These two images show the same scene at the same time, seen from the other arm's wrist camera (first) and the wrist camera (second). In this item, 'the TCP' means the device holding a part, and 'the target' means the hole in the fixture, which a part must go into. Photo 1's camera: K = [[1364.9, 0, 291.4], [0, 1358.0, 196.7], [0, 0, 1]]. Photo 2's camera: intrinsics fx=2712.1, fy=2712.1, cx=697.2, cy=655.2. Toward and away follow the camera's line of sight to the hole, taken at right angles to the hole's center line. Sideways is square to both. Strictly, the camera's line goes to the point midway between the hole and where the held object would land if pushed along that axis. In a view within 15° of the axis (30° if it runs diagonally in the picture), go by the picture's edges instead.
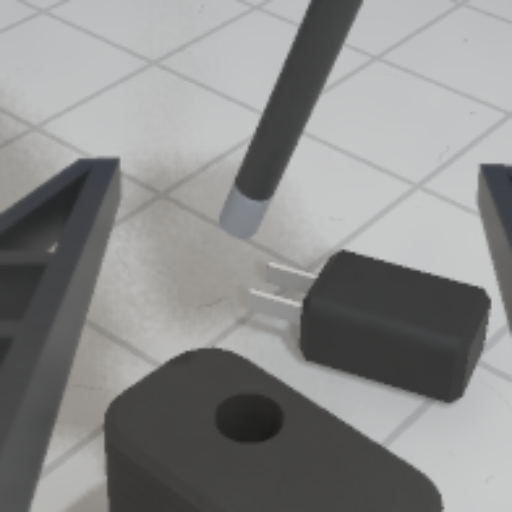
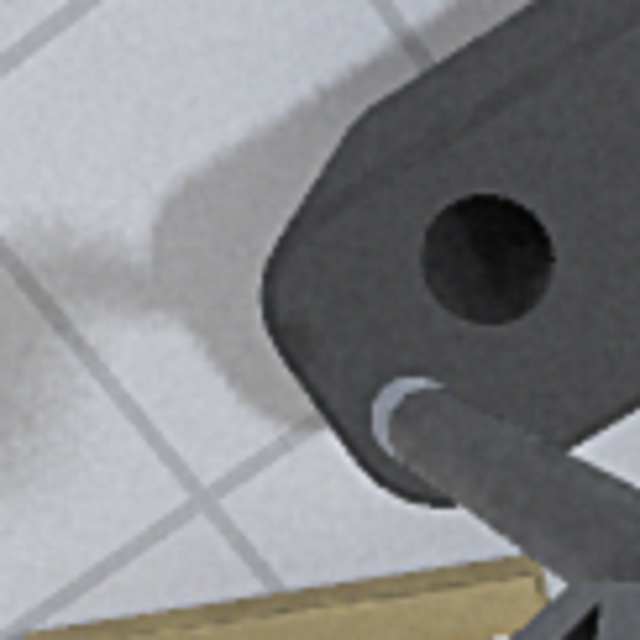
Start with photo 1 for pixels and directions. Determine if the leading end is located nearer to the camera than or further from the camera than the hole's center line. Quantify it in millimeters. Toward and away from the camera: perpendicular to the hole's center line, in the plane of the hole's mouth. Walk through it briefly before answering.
Photo 1: leading end at (237, 226), hole at (249, 417)
Photo 2: leading end at (411, 417), hole at (487, 260)
Let g be the gap along the axis, d the offset away from photo 1's camera, and s the offset to the right in photo 1
s ≈ -3.1 mm
In photo 1 it looks 33.4 mm out along the axis: 0.7 g + 0.71 d + 0.01 s = 33.4
In photo 2 it looks -2.0 mm across the axis (right is positive): -1.0 d - 0.07 s = -2.0
Solving: g = 45.5 mm, d = 2.2 mm
Final answer: further, 2.2 mm

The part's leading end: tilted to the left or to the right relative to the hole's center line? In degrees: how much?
left, 15°

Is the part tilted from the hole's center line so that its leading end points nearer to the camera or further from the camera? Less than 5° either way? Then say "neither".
further

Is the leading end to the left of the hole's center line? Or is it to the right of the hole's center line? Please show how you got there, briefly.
Leading end at (237, 226), hole at (249, 417)
Gap along the axis ≈ 45.3 mm
Pushed straight in, it lands at (233, 409)
Its miss has a component of 15.9 px to the left
Scale that way ≈ 5.13 px/mm
Offset = 15.9 / 5.13 = 3.1 mm
Final answer: left
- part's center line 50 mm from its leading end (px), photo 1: (328, 20)
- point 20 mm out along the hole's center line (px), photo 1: (251, 341)
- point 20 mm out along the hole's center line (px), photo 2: (470, 312)
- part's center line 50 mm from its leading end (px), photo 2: (522, 487)
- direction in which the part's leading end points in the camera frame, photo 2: [-0.25, -0.18, 0.95]
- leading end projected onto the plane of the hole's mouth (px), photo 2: (459, 283)
